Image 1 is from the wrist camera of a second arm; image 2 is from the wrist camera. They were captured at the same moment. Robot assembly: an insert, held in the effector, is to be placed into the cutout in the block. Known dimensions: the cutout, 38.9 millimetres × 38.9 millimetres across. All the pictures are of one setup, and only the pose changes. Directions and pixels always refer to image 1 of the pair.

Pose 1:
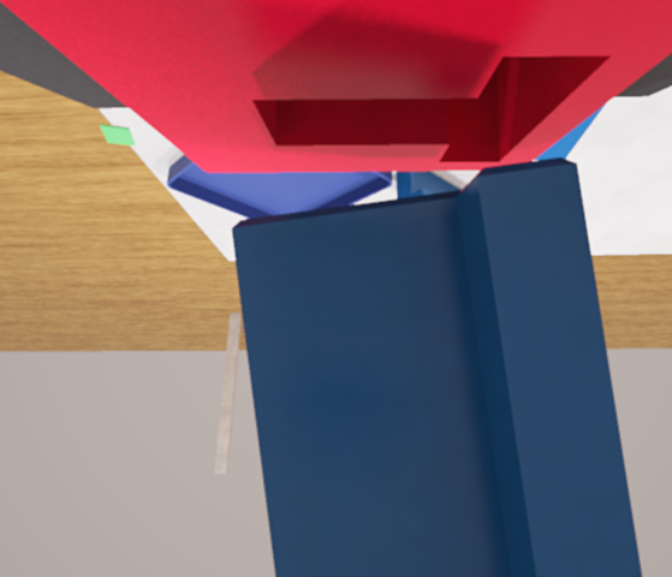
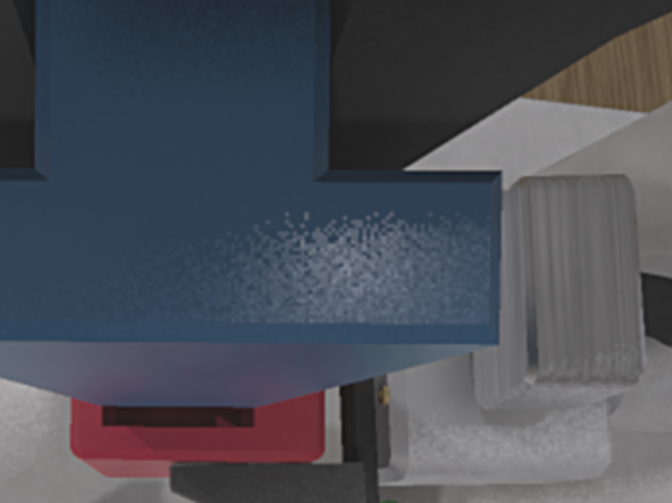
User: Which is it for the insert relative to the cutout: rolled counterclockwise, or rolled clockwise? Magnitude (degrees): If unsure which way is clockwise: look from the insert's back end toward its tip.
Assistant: 0 degrees
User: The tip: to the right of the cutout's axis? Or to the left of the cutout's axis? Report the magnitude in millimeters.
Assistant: left, 3.3 mm
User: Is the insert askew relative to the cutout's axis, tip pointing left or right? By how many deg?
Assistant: left, 7 degrees
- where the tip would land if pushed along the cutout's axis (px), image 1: (379, 124)
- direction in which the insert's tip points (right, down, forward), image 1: [-0.14, -0.99, 0.04]

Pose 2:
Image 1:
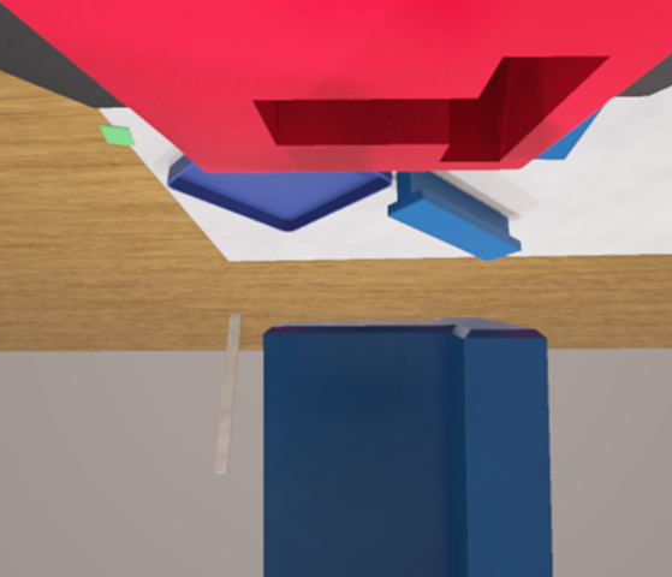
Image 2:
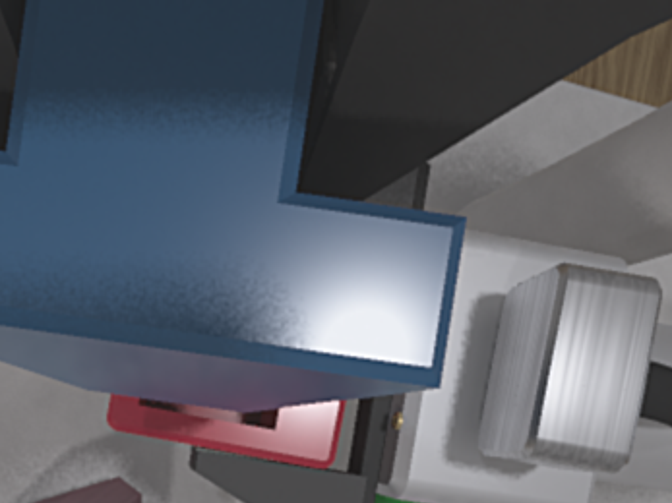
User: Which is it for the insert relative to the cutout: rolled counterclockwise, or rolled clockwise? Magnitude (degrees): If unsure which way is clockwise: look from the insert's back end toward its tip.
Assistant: counterclockwise, 2 degrees
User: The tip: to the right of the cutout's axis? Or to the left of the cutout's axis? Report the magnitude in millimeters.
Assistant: left, 2.4 mm
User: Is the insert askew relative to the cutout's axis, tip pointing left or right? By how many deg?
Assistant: 0 degrees
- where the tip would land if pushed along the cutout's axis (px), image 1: (387, 151)
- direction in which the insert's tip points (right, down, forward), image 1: [-0.01, -1.00, 0.04]

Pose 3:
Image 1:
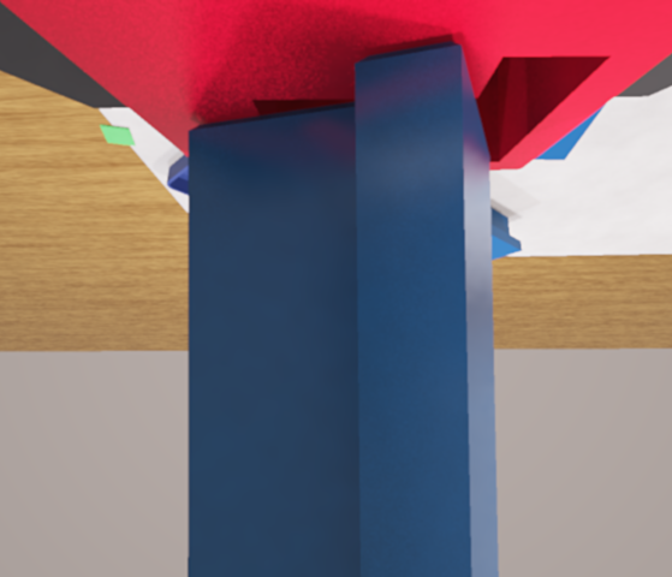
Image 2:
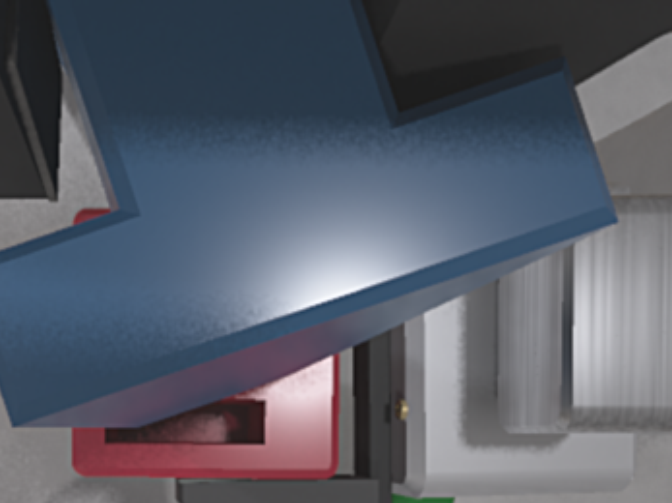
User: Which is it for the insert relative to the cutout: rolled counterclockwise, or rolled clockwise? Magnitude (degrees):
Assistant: counterclockwise, 19 degrees
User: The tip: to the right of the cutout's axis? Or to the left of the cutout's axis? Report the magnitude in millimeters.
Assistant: left, 8.7 mm
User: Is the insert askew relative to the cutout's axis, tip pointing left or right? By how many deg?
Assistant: 0 degrees
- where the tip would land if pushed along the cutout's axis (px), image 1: (341, 124)
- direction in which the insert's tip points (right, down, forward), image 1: [-0.01, -1.00, 0.04]

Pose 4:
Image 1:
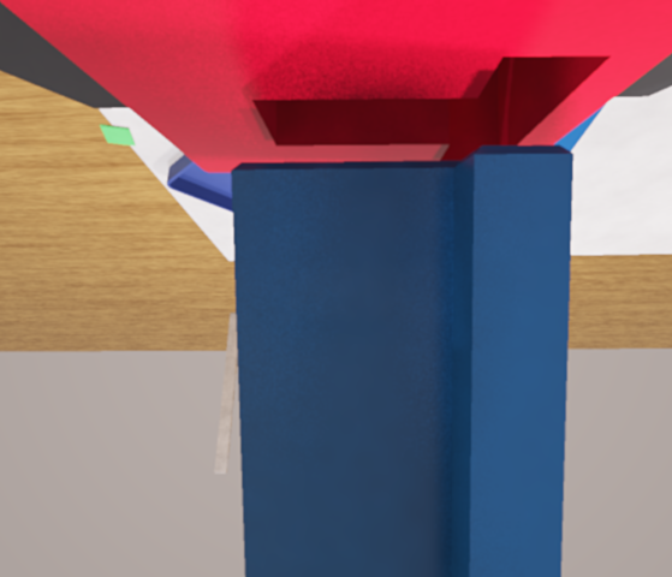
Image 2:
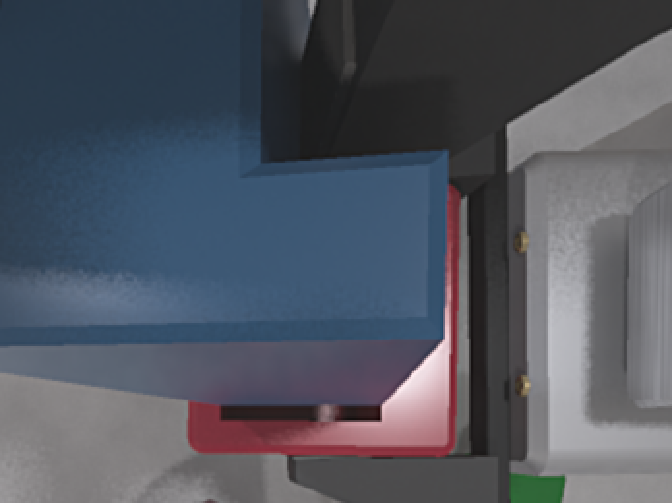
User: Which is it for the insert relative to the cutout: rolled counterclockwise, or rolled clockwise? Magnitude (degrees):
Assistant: 0 degrees
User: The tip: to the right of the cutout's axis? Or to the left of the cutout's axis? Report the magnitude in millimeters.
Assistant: left, 3.2 mm
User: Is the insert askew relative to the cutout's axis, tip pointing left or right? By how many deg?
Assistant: 0 degrees
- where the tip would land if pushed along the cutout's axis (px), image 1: (380, 126)
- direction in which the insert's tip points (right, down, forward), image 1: [-0.01, -1.00, -0.09]

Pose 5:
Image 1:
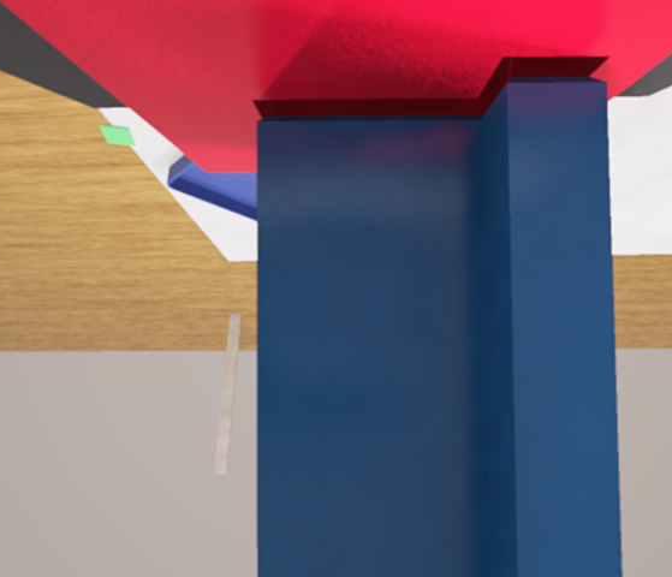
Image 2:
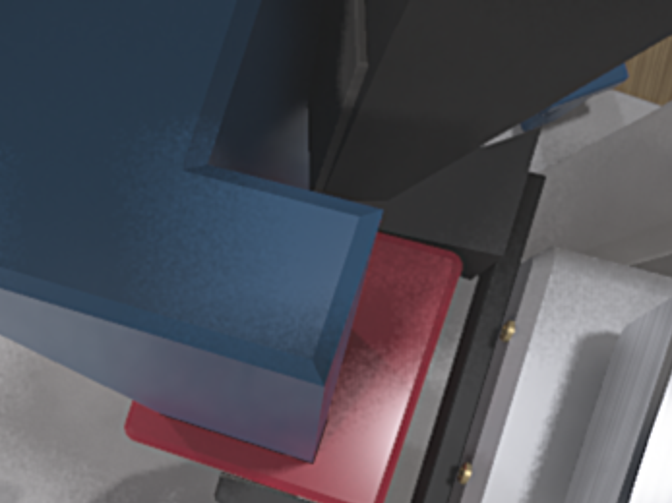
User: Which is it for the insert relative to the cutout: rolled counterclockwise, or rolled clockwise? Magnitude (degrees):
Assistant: 0 degrees
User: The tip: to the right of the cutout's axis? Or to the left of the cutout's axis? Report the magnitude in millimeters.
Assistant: right, 0.1 mm
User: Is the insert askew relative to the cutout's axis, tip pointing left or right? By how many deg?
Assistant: 0 degrees
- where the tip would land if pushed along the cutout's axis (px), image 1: (403, 124)
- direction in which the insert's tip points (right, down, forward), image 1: [-0.01, -1.00, 0.04]

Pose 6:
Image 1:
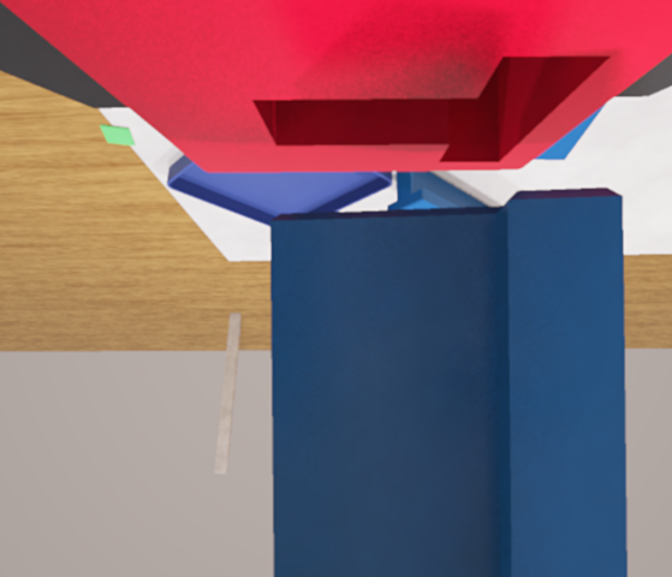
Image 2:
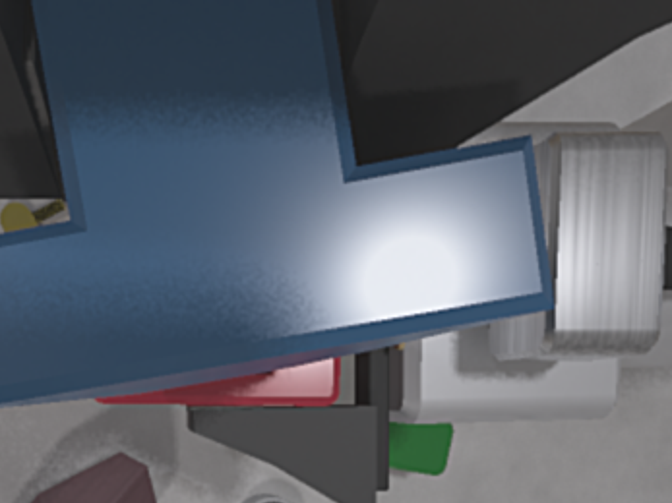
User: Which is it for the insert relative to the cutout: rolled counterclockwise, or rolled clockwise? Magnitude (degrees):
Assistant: counterclockwise, 10 degrees
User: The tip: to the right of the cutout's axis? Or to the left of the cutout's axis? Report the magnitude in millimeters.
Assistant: right, 2.7 mm
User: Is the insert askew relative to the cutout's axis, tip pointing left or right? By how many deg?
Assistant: 0 degrees
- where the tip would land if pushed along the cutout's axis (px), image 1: (422, 121)
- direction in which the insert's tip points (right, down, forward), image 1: [-0.01, -1.00, 0.00]
